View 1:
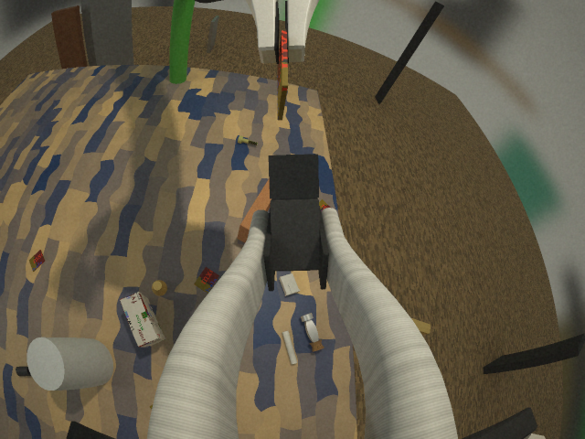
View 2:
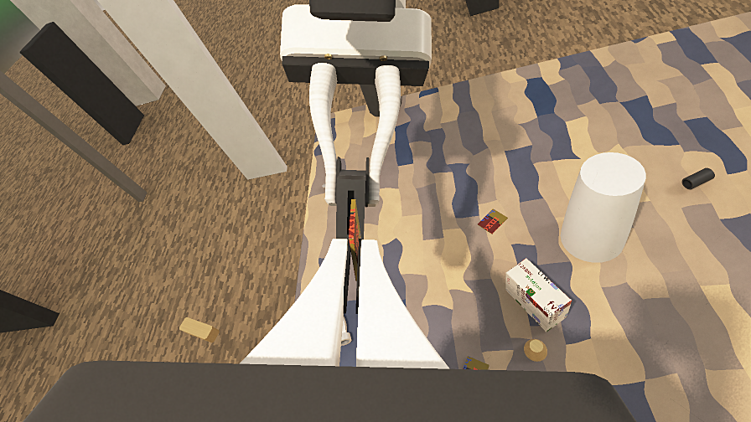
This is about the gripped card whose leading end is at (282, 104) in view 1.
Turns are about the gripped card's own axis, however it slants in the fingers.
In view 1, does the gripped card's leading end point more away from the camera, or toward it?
toward
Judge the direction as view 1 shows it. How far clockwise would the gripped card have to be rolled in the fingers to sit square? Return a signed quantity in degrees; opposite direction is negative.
-8
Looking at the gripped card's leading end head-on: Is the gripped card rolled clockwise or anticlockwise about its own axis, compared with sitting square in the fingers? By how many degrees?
8° clockwise
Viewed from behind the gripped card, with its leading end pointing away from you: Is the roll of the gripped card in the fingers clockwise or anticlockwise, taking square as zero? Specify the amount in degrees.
8° anticlockwise
